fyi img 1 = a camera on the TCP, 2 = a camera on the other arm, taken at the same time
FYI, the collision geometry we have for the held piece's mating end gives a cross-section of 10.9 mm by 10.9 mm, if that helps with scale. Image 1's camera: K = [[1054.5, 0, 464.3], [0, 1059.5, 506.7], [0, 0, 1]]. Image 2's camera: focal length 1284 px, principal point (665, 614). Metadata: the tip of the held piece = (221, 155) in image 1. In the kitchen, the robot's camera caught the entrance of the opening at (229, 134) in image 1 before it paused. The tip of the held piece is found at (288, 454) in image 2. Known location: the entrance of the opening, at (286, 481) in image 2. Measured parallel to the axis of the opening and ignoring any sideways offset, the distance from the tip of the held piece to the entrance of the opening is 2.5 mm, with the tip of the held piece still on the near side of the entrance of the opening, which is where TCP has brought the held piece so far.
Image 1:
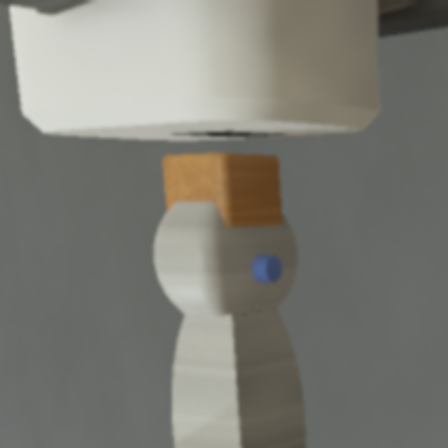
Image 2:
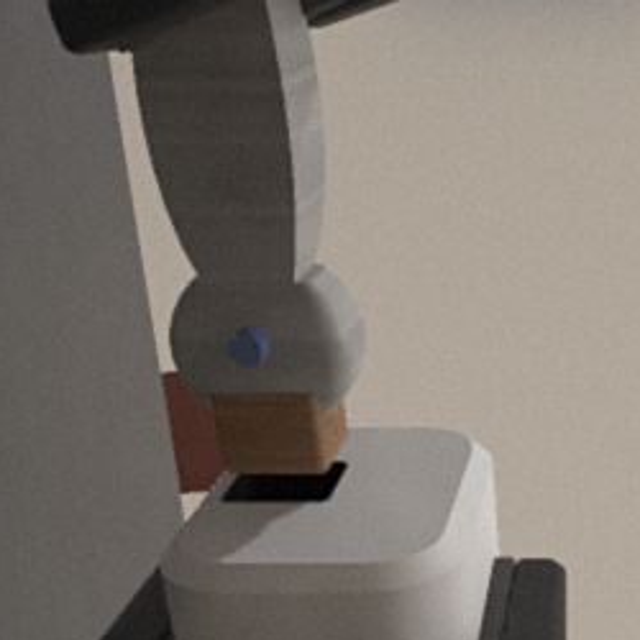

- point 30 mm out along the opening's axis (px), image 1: (245, 373)
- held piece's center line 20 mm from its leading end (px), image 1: (232, 315)
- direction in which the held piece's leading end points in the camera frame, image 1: [-0.01, -0.96, -0.28]
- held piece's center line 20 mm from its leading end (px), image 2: (259, 265)
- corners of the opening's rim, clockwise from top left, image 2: (248, 460), (351, 460), (327, 503), (216, 503)
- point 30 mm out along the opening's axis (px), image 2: (240, 190)
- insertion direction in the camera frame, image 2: [0.00, 0.87, 0.49]
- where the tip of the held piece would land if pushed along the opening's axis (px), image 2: (291, 476)
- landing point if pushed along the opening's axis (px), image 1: (219, 134)

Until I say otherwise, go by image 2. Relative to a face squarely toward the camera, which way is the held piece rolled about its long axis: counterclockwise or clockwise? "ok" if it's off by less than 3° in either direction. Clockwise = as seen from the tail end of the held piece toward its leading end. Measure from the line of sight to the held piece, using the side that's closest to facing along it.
clockwise

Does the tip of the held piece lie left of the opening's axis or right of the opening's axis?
right

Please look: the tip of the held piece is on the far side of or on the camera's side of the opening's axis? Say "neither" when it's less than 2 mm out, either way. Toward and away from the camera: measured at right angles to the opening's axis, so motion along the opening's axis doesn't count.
neither
